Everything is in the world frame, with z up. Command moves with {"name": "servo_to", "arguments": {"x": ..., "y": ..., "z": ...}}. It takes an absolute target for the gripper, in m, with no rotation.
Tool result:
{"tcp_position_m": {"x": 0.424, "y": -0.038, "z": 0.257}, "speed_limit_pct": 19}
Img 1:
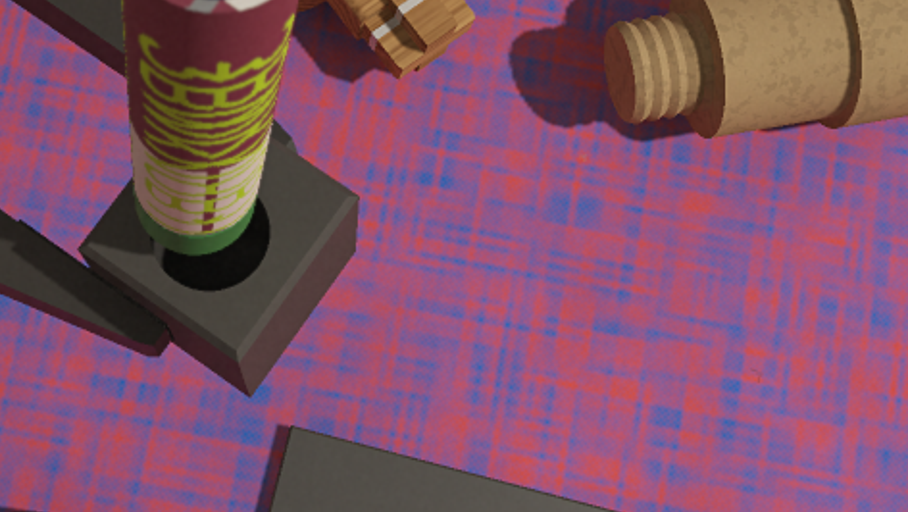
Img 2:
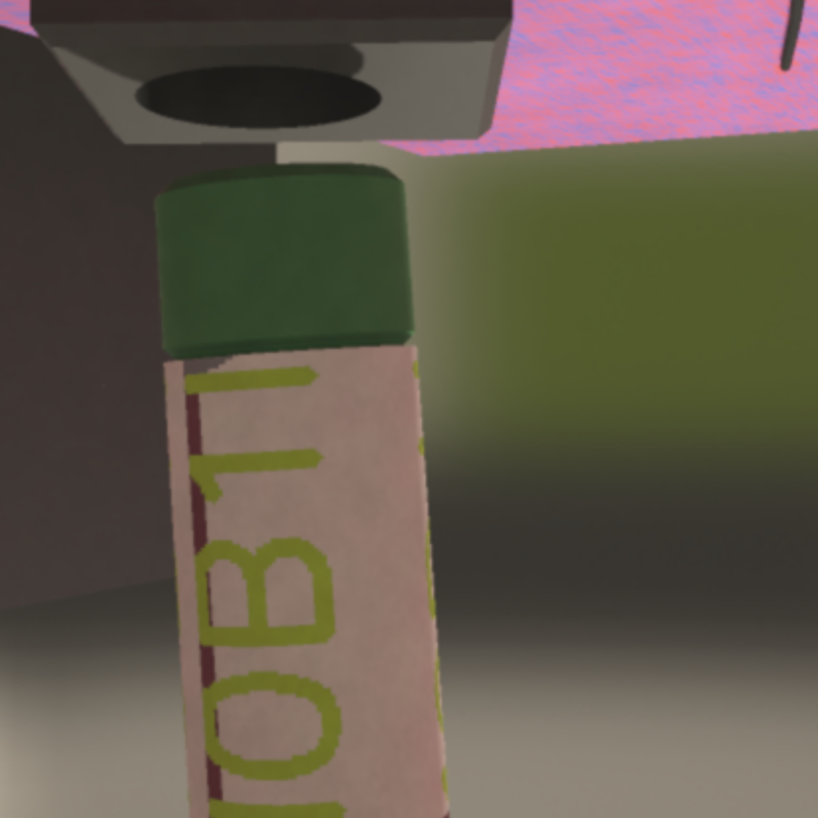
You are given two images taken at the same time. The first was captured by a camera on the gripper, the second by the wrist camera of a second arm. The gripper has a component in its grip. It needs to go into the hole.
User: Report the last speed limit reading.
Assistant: 19%
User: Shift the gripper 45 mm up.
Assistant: {"name": "servo_to", "arguments": {"x": 0.424, "y": -0.038, "z": 0.302}}
